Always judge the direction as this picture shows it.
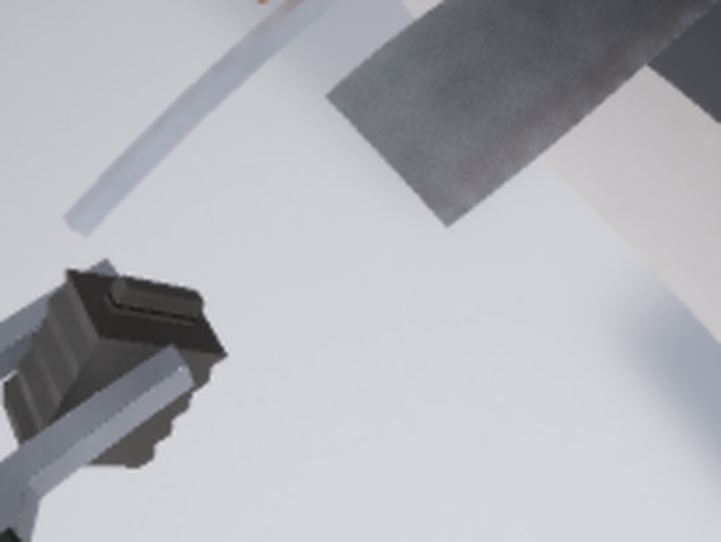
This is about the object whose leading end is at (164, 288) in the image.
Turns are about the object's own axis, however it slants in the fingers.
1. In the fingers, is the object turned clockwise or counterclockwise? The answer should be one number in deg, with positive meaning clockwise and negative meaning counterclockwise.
9
